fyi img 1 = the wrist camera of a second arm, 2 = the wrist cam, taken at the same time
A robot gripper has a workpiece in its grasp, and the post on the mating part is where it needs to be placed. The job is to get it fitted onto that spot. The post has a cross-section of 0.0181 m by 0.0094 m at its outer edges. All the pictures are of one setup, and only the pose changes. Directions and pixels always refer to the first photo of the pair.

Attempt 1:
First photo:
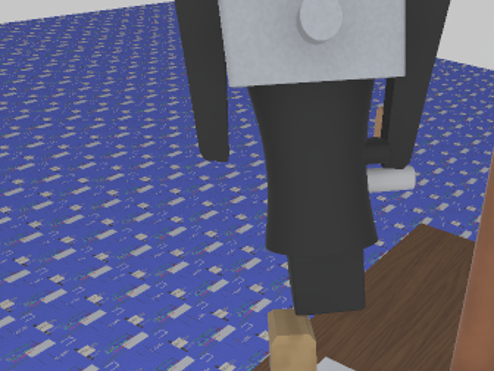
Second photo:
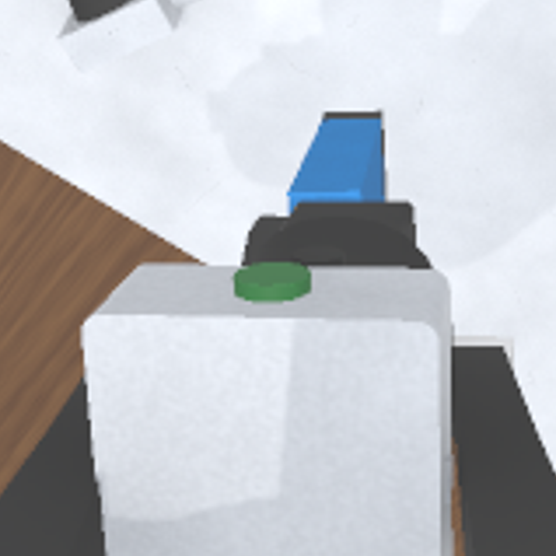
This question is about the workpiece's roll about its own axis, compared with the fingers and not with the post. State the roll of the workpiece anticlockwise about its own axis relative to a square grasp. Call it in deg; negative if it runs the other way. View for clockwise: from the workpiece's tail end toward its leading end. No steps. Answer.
0
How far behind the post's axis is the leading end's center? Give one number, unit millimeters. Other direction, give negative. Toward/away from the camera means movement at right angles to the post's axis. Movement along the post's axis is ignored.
11
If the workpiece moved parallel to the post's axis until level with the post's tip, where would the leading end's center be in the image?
(324, 303)
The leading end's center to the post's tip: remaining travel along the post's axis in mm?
2 mm

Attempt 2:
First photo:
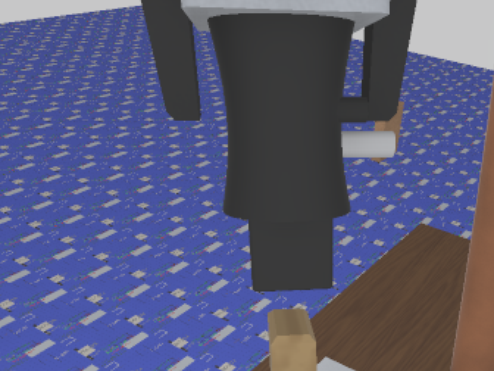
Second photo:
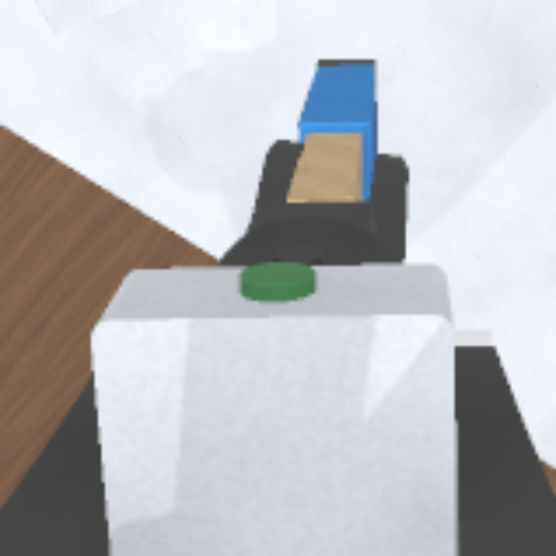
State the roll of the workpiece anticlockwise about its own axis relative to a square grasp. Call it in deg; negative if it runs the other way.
0
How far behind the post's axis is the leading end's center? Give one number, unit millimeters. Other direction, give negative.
0
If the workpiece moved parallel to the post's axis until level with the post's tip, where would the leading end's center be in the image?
(290, 321)
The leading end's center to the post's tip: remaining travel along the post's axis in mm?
11 mm

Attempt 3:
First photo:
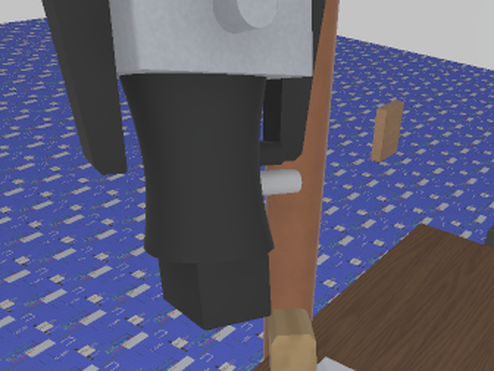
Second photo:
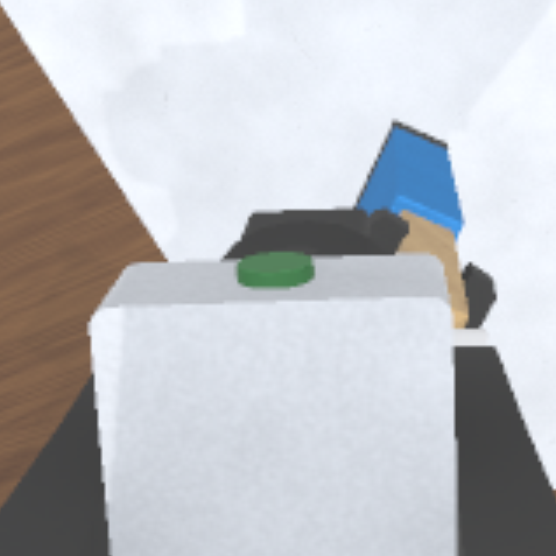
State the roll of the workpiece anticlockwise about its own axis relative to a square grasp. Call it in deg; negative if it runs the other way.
1
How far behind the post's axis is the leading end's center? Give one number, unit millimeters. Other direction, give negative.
4
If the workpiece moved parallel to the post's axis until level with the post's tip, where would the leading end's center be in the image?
(216, 318)
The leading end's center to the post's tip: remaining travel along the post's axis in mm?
3 mm
